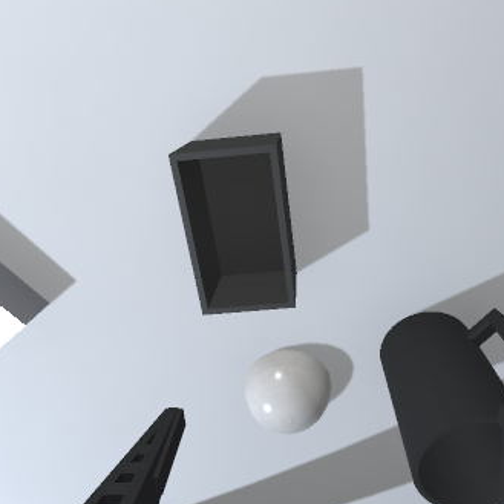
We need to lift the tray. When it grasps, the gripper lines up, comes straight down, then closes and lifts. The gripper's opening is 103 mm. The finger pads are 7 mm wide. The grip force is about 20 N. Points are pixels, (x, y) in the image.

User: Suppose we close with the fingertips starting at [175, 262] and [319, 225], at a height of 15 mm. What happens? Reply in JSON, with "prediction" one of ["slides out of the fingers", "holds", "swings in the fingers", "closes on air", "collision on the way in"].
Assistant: {"prediction": "holds"}
